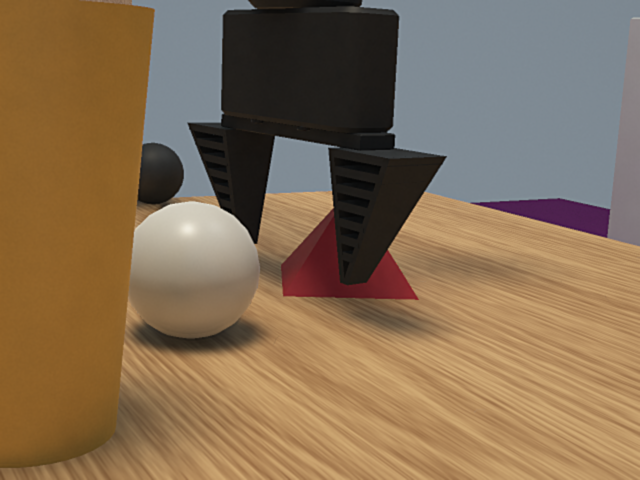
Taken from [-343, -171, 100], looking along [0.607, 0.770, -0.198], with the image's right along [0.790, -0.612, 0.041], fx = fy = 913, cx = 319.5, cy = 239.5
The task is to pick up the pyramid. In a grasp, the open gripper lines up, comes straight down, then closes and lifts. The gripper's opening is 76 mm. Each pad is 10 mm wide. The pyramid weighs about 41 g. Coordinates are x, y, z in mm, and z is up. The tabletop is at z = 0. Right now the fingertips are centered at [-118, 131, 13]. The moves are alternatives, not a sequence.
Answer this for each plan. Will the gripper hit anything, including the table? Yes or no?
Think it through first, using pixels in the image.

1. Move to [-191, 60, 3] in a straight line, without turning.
Path of the gripper's tip: [295, 261] to [239, 364]
Height above the table: 13 mm to 3 mm
After 69 mm, a finger hits the ball at [191, 252].
Answer: Yes

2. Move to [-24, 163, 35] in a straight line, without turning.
Path of the gripper's tip: [295, 261] to [408, 188]
Height above the table: 13 mm to 35 mm
Nothing is in the way.
Answer: No

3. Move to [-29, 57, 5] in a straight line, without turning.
Path of the gripper's tip: [295, 261] to [566, 294]
Height above the table: 13 mm to 5 mm
After 21 mm, a finger hits the pyramid at [301, 248].
Answer: Yes

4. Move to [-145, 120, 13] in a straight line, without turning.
Path of the gripper's tip: [295, 261] to [255, 274]
Height above the table: 13 mm to 13 mm
Nothing is in the way.
Answer: No

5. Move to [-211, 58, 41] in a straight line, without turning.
Path of the gripper's tip: [295, 261] to [190, 253]
Height above the table: 13 mm to 41 mm
After 76 mm, a finger hits the ball at [176, 238].
Answer: Yes
